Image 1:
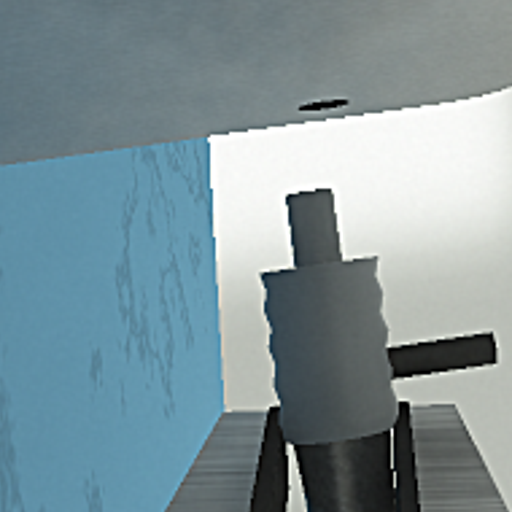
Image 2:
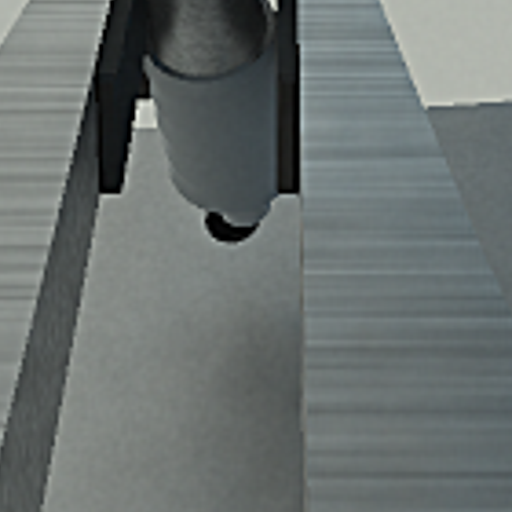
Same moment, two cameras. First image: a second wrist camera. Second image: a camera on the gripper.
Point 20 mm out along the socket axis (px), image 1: (350, 298)
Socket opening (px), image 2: (233, 217)
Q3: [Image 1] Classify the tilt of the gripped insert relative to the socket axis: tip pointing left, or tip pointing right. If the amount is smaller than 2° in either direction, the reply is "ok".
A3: ok
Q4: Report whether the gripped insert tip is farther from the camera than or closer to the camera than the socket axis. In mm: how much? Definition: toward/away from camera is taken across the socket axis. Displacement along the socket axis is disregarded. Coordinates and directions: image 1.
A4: Closer, 5.1 mm
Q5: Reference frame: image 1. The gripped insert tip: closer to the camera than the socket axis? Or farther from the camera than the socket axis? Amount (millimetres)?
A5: Closer, 5.1 mm
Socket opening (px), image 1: (323, 105)
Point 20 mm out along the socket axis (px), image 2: (203, 78)
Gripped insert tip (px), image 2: (245, 204)
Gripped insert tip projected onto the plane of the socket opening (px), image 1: (296, 100)
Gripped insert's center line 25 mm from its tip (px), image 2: (205, 12)
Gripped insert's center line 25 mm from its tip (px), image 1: (344, 452)
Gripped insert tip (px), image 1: (308, 192)
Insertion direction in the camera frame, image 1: [-0.14, -0.98, 0.12]
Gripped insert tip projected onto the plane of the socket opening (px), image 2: (258, 265)
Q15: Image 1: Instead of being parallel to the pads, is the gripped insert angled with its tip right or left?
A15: Left
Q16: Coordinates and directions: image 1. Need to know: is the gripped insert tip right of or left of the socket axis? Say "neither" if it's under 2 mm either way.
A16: Left
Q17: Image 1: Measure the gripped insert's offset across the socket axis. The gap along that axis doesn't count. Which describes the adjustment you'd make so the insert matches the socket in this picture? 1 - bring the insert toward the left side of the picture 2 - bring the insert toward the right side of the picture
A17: 2
